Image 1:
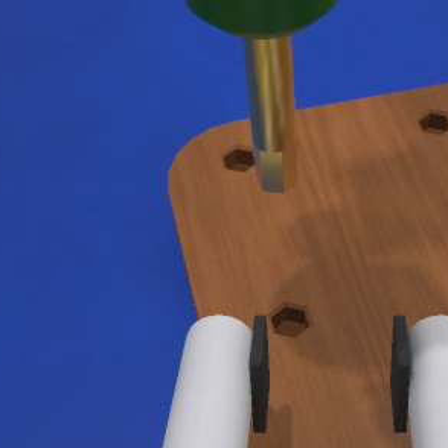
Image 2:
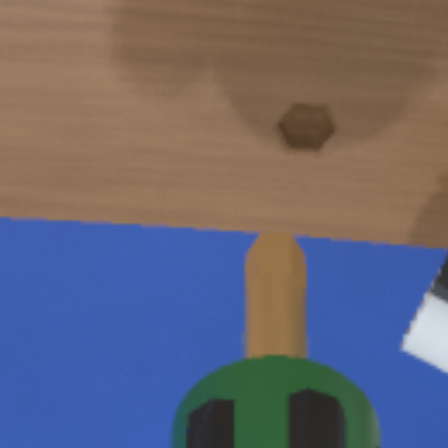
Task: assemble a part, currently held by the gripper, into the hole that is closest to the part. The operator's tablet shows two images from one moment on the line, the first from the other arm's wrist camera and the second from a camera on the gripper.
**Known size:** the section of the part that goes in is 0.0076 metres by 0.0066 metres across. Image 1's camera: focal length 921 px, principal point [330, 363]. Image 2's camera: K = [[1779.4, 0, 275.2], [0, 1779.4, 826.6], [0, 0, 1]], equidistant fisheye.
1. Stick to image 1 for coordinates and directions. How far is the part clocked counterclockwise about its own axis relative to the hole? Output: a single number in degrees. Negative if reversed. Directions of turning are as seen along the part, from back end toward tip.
6
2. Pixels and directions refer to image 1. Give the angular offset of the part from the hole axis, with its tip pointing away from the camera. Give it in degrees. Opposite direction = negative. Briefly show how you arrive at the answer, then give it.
Tip at [277, 181]
30 mm back along its center line: [266, 36]
If it were straight, that would be at [268, 38]
The difference has a component of 2.7 px away from the camera
At about 4.06 px/mm, that's 2.7 / 4.06 = 0.7 mm
Its back end leans asin(0.7 / 30) = 1° that way, so its tip points towards the camera
Answer: -1
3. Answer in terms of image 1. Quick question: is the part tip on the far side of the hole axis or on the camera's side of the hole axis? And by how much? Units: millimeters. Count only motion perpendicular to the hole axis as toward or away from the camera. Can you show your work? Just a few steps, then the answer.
Image 1: tip at [277, 181], hole at [289, 319]
Image 2: tip at [275, 253], hole at [307, 130]
Let g be the gap along the axis, d the offset away from image 1's camera, and s the offset to the right in image 1
s ≈ -0.8 mm
In image 1 it looks 25.0 mm out along the axis: 0.61 g + 0.8 d = 25.0
In image 2 it looks 15.4 mm out along the axis: 0.48 g - 0.33 d - 0.81 s = 15.4
Solving: g = 34.3 mm, d = 5.1 mm
Answer: Far side, 5.1 mm
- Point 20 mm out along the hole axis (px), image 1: [286, 256]
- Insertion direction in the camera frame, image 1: [0.00, 0.57, 0.82]
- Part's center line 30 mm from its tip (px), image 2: [275, 393]
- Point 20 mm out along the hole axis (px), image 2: [312, 201]
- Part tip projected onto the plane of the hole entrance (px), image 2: [269, 126]
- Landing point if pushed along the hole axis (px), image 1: [284, 300]
